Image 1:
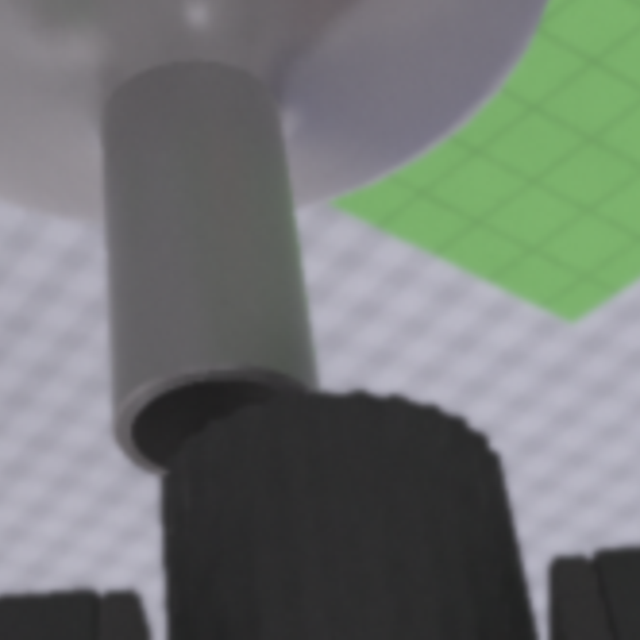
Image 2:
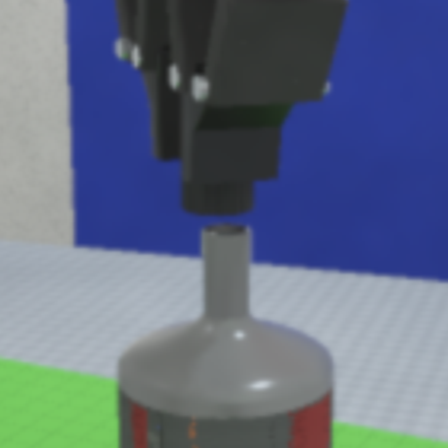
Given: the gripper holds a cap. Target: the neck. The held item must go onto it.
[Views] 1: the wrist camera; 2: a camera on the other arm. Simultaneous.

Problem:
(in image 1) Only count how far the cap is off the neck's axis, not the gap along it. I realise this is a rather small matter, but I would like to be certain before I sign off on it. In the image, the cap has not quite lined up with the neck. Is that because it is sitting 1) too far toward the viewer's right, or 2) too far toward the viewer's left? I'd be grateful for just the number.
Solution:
1
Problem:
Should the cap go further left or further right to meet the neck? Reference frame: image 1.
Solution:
left
